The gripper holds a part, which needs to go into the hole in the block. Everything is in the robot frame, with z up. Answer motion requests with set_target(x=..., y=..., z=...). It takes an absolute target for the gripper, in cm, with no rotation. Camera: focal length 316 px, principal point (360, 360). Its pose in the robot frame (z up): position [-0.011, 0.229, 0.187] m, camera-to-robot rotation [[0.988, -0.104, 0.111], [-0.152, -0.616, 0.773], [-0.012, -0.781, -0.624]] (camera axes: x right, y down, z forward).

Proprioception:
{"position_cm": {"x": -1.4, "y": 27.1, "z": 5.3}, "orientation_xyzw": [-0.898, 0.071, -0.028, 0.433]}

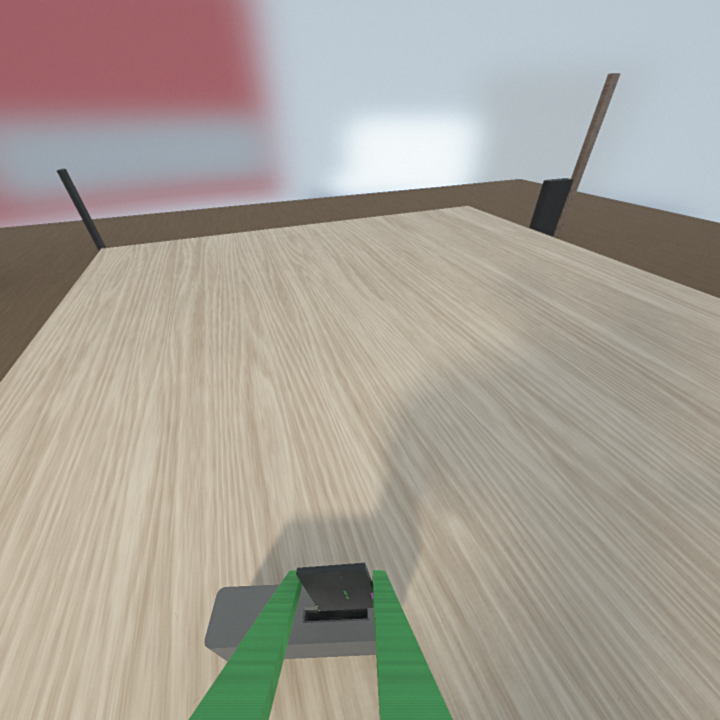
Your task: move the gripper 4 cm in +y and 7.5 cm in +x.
set_target(x=6.1, y=31.1, z=5.3)
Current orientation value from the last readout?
[-0.898, 0.071, -0.028, 0.433]
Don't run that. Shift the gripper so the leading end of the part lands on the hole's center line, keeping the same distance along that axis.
set_target(x=-1.9, y=27.1, z=5.3)
